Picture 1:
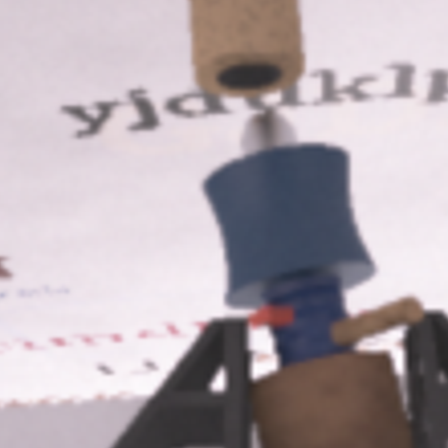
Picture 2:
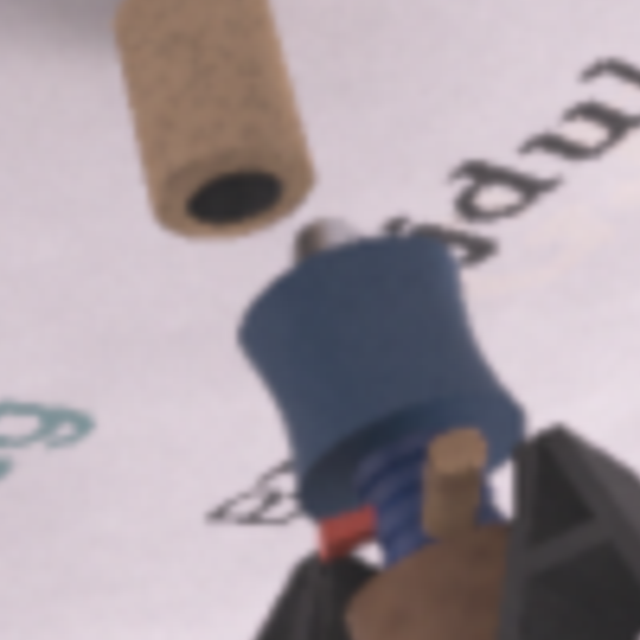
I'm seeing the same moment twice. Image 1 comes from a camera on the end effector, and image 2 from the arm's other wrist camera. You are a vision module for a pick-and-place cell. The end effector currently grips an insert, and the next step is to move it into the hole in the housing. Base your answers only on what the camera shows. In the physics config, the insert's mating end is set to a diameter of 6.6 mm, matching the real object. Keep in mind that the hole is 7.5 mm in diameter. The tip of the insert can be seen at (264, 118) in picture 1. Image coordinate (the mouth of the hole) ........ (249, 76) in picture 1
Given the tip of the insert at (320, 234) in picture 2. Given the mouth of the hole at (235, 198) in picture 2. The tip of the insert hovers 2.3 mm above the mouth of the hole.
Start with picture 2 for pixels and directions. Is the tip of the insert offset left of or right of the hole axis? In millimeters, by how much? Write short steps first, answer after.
Tip at (320, 234), hole at (235, 198)
Gap along the axis ≈ 2.3 mm
Pushed straight in, it lands at (314, 208)
Its miss has a component of 73.8 px right
Scale that way ≈ 13.25 px/mm
Offset = 73.8 / 13.25 = 5.6 mm
So: right, 5.6 mm

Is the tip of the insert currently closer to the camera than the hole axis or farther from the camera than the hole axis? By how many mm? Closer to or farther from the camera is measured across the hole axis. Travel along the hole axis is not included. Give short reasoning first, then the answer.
Picture 2: tip at (320, 234), hole at (235, 198)
Picture 1: tip at (264, 118), hole at (249, 76)
Let g be the gap along the axis, d the offset away from picture 2's camera, and s the offset to the right in picture 2
s ≈ 5.6 mm
In picture 2 it looks 4.3 mm out along the axis: 0.86 g + 0.51 d - 0.01 s = 4.3
In picture 1 it looks 1.2 mm across the axis (right is positive): -0.65 d + 0.76 s = 1.2
Solving: g = 2.3 mm, d = 4.7 mm
So: farther, 4.7 mm

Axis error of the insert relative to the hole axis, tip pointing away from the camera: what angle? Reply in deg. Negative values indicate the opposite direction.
5
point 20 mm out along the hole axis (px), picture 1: (264, 249)
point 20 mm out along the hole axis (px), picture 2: (296, 440)
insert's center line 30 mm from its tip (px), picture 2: (460, 578)
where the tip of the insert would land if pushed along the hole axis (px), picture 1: (262, 100)

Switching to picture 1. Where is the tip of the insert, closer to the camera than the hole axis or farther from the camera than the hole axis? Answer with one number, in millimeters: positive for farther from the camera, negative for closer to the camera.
7.1

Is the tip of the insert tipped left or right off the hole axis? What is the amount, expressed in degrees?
left, 7 deg

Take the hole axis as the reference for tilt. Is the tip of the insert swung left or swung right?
It's swung left.
